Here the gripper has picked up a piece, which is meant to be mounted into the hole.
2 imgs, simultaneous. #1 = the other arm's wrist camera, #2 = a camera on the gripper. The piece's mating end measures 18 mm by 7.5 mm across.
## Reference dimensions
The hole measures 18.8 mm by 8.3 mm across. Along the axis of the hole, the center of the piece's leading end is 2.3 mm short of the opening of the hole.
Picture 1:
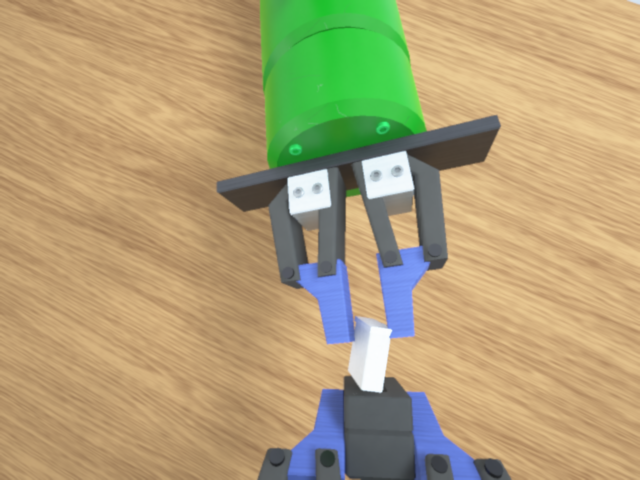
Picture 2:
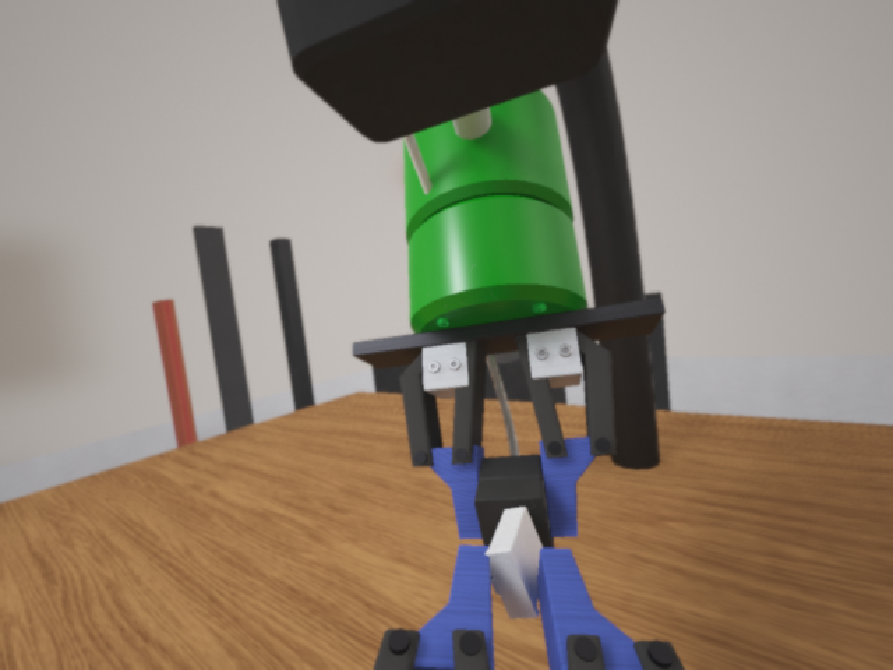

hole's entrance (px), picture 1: (373, 385)
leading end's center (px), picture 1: (363, 380)
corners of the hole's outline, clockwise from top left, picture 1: (360, 379), (381, 379), (388, 392), (363, 391)
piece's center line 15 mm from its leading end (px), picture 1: (370, 339)
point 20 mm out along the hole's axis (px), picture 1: (371, 329)
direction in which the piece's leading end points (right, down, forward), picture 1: [-0.18, 0.98, -0.09]
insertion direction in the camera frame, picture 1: [-0.02, 0.97, -0.23]
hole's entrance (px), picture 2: (515, 540)
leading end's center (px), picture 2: (525, 533)
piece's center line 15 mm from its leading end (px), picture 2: (514, 569)
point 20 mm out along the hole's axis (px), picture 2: (513, 597)
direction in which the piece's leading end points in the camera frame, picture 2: [0.37, -0.22, 0.90]
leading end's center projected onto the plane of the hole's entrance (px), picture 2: (525, 528)
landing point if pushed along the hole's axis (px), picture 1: (363, 387)

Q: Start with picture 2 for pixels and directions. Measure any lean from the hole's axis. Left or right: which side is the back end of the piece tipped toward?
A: Left

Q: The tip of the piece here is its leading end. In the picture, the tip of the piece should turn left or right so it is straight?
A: left

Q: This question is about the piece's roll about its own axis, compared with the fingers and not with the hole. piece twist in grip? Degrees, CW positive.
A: -24°

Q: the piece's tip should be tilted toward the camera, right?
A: yes

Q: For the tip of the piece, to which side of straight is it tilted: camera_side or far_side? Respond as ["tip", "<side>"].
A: ["tip", "far_side"]

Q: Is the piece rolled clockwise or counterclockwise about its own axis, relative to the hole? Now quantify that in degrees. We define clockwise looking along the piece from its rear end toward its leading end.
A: 14° counterclockwise

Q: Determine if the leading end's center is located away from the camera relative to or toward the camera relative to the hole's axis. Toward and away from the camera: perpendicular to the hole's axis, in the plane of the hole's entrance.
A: toward

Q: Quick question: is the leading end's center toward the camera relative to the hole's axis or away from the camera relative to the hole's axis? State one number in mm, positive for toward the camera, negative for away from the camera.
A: 5.3

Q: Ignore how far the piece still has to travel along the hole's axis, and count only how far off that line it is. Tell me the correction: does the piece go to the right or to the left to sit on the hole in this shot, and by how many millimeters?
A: To the left, 3.0 millimeters

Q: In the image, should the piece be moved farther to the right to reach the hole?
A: No

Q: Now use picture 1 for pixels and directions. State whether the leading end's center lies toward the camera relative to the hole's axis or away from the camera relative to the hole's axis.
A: toward

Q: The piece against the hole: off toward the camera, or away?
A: toward the camera
